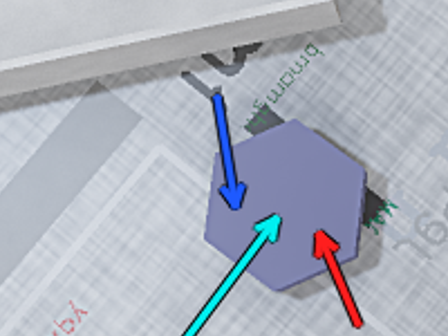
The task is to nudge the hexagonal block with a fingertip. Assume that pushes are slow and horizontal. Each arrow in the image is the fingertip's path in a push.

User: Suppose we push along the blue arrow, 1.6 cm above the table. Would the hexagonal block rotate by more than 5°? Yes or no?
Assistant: Yes
